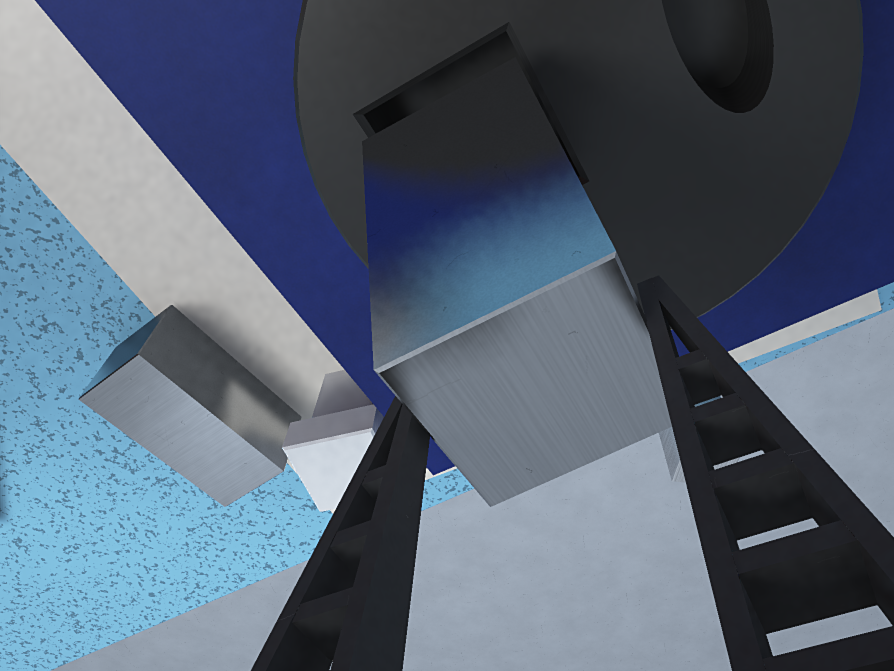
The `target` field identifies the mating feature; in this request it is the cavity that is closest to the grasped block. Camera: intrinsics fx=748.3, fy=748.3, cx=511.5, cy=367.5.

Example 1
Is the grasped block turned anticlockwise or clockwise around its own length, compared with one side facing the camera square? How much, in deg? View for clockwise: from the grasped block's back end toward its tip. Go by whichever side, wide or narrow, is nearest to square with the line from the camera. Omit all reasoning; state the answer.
11° anticlockwise
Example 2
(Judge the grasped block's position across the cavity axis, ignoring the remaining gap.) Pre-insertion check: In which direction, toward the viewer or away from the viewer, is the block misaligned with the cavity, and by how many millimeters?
Away from the viewer, 1 mm
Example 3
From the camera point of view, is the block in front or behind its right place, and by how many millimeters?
Behind, 1 mm
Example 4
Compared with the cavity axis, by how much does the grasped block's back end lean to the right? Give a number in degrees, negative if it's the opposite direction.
9
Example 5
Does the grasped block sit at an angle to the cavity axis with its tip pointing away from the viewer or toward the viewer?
Toward
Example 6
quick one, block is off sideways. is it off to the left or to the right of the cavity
to the right
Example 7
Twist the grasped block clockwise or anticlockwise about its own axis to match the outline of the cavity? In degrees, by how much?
3° anticlockwise
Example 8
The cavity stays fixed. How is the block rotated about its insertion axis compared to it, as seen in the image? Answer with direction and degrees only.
clockwise 3 degrees
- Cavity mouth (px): [474, 148]
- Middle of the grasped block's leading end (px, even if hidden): [476, 169]
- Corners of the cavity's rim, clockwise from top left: [362, 116], [506, 32], [580, 178], [447, 246]
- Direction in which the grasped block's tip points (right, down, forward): [-0.17, -0.64, 0.74]
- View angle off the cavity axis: 20°
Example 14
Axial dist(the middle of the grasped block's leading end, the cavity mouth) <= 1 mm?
No
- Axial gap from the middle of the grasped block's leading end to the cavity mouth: 11 mm
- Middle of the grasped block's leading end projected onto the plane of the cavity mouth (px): [477, 152]
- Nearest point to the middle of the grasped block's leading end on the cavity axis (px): [473, 165]
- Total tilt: 10°
